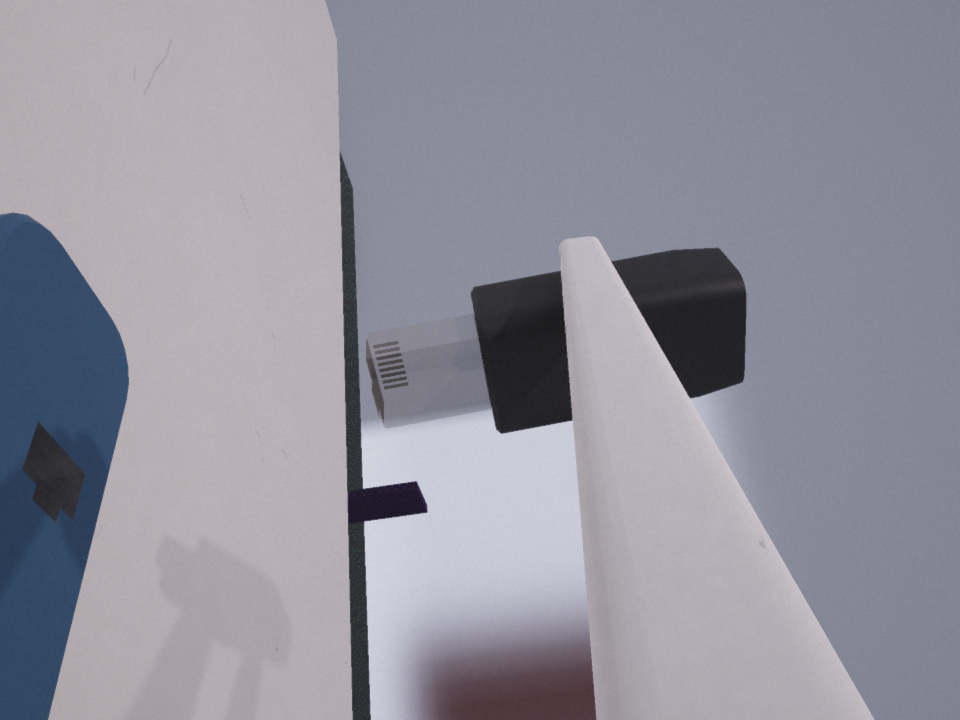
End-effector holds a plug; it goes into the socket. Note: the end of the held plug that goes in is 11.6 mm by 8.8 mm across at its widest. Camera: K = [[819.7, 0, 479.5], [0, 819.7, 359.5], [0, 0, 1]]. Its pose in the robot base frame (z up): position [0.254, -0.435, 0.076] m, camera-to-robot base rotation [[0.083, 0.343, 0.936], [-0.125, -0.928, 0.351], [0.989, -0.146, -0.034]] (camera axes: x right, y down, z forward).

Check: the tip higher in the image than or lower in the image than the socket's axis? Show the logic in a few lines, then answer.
Tip at (375, 381), socket at (55, 472)
Gap along the axis ≈ 41.5 mm
Pushed straight in, it lands at (79, 424)
Its miss has a component of 43.1 px up in the image
Scale that way ≈ 7.49 px/mm
Offset = 43.1 / 7.49 = 5.8 mm
Answer: Higher
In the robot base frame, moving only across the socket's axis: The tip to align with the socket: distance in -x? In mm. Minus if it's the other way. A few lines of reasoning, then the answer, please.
Move down in the image ≈ 5.8 mm, along [0.32, -0.95, 0.00]
Move away from the camera ≈ -7.2 mm, along [0.95, 0.32, 0.00]
x: 5.8 × 0.32 + -7.2 × 0.95 = -5.0 mm
Answer: 5.0
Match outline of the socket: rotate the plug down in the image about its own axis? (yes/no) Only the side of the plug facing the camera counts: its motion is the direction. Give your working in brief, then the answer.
Across its tip, its midline runs from (365, 345) to (384, 415)
Matched to the socket, that would run from (365, 353) to (383, 406)
So it's rolled about 17° up in the image
Answer: Yes
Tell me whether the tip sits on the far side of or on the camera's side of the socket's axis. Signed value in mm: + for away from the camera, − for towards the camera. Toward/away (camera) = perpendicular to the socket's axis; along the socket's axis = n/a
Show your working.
Tip at (375, 381), socket at (55, 472)
Gap along the axis ≈ 41.5 mm
Pushed straight in, it lands at (79, 424)
Its miss has a component of 29.5 px away from the camera
Scale that way ≈ 4.09 px/mm
Offset = 29.5 / 4.09 = 7.2 mm
Answer: 7.2
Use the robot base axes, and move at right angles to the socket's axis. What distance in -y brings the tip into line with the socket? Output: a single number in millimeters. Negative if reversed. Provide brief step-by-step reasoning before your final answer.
Move down in the image ≈ 5.8 mm, along [0.32, -0.95, 0.00]
Move away from the camera ≈ -7.2 mm, along [0.95, 0.32, 0.00]
y: 5.8 × -0.95 + -7.2 × 0.32 = -7.8 mm
Answer: 7.8
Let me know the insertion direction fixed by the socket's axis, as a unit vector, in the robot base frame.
[0.00, 0.00, -1.00]
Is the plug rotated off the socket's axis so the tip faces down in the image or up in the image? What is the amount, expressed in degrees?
2° down
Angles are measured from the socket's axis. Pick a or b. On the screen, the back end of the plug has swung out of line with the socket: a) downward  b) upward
b
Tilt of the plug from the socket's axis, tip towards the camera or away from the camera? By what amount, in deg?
2° towards
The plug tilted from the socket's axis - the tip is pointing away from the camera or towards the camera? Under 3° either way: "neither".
neither
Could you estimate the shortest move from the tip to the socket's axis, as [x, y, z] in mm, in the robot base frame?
[-5.0, -7.8, 0.0]
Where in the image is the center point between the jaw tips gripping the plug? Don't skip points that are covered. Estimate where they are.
(584, 330)
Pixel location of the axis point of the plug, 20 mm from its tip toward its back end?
(519, 354)
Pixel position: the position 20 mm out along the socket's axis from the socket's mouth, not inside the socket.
(207, 450)
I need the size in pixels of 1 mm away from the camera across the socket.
4.4
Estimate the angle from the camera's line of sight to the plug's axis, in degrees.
83
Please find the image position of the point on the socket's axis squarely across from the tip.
(372, 426)
